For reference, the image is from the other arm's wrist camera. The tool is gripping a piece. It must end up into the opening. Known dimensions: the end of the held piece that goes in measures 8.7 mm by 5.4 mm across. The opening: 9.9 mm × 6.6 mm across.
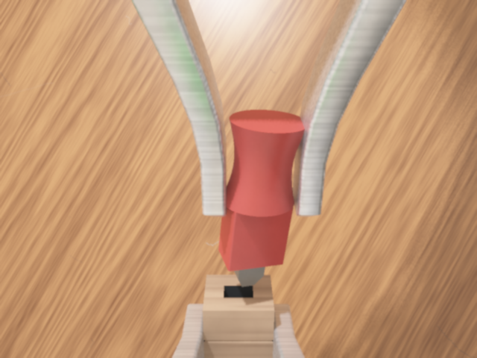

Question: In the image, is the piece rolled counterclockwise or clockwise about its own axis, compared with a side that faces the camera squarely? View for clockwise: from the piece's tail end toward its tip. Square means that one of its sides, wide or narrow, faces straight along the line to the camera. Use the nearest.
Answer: Counterclockwise

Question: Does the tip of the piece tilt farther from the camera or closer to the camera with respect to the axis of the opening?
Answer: Farther

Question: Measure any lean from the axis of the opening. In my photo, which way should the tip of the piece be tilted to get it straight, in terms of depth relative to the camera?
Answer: Toward the camera

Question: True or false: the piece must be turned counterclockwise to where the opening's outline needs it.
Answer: False

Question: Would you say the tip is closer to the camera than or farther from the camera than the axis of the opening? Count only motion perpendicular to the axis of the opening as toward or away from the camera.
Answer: Closer

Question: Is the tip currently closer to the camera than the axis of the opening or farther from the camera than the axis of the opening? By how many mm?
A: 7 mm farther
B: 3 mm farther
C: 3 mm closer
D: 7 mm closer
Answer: C

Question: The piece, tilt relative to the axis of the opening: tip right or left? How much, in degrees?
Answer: Left, 6 degrees

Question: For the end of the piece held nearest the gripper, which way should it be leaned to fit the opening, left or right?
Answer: left

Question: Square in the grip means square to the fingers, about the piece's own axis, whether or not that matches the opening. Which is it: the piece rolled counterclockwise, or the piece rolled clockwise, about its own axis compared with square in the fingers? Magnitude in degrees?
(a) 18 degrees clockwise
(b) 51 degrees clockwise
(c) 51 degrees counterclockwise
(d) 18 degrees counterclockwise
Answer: d
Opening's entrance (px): (238,291)
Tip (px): (246,283)
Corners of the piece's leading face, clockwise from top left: (239,281), (251,280), (253,285), (241,286)
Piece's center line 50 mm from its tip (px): (266,140)
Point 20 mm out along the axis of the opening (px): (238,239)
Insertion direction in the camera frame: [0.00, 0.92, 0.38]
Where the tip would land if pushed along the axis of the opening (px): (246,297)
